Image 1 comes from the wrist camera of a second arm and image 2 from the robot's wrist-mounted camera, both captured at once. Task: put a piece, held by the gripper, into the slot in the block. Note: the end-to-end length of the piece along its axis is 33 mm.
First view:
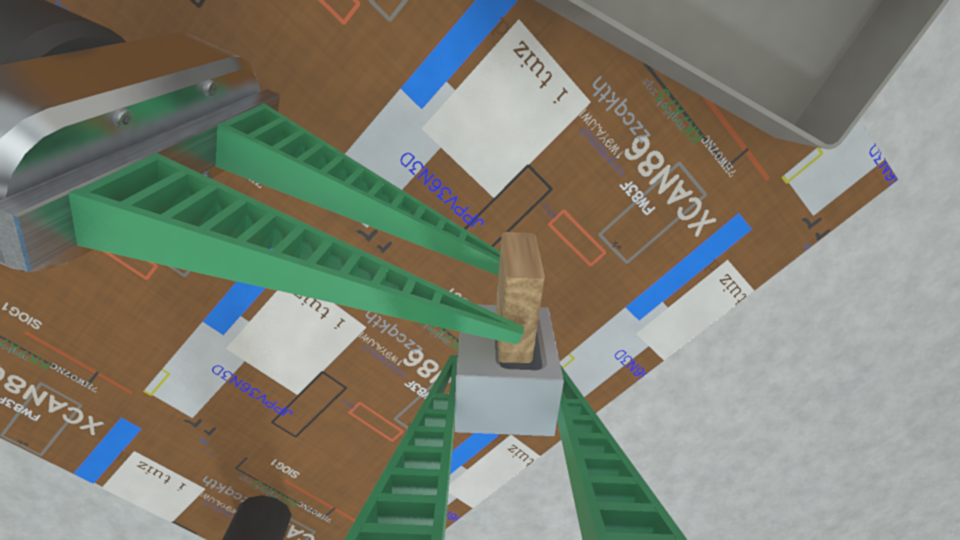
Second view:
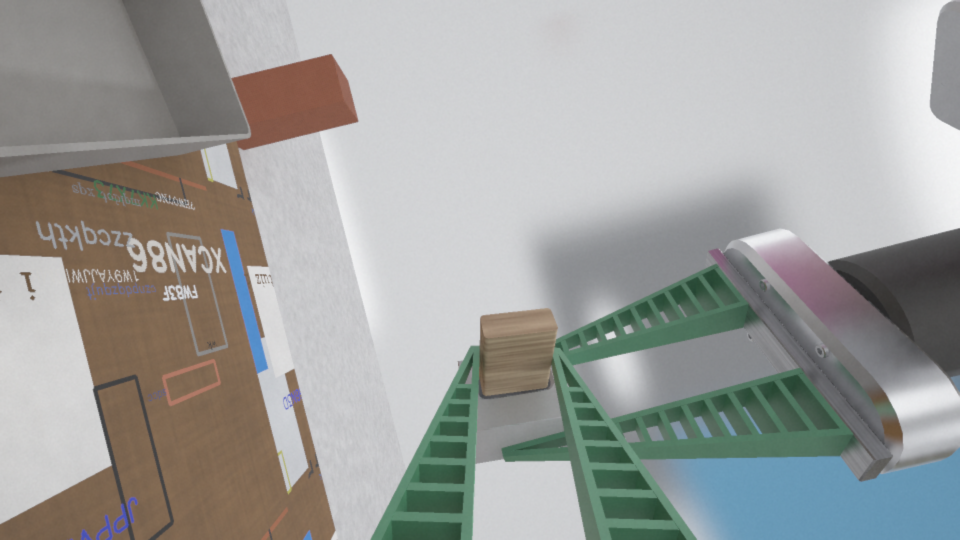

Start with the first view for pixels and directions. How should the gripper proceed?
Tilt the piece's back end 5° farther from the camera, pivoting on its leading end. Shift the piece 2.3 mm right. Then slide it straight in.

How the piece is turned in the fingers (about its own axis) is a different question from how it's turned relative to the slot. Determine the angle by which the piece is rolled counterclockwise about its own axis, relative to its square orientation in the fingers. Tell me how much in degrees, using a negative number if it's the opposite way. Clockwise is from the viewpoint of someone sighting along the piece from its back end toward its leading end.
+11
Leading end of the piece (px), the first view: x=512, y=335
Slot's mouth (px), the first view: x=519, y=339
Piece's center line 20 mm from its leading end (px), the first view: x=518, y=288
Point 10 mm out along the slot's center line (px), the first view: x=521, y=314
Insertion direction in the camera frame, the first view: [-0.04, 0.88, 0.48]
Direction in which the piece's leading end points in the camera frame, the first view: [-0.04, 0.83, 0.56]
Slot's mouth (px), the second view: x=512, y=377
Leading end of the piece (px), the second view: x=513, y=380
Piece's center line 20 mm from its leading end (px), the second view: x=516, y=346
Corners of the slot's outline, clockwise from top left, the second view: x=474, y=368, x=544, y=357, x=552, y=386, x=479, y=398
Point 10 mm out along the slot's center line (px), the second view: x=511, y=361
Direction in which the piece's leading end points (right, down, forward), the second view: [-0.01, 0.76, 0.65]
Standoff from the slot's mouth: 1.4 mm
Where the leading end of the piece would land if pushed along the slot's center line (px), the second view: x=513, y=382
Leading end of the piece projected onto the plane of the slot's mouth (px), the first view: x=512, y=338
